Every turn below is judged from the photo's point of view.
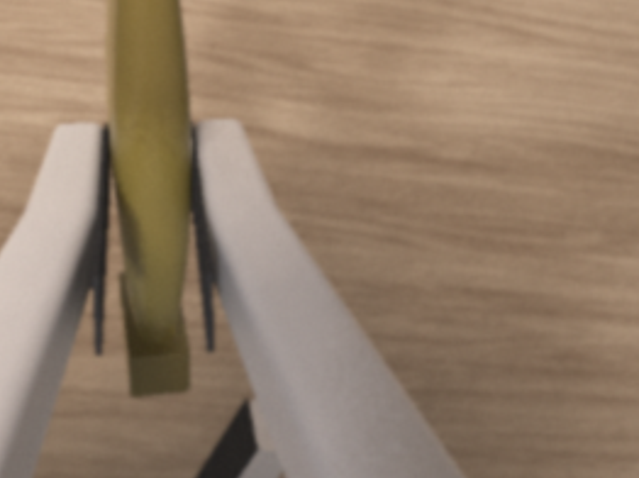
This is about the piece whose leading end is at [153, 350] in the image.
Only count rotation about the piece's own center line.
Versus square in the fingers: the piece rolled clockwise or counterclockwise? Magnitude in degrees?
Counterclockwise, 6 deg
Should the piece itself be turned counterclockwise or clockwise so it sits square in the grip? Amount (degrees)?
Clockwise, 6 deg
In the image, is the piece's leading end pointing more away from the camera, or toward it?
Away
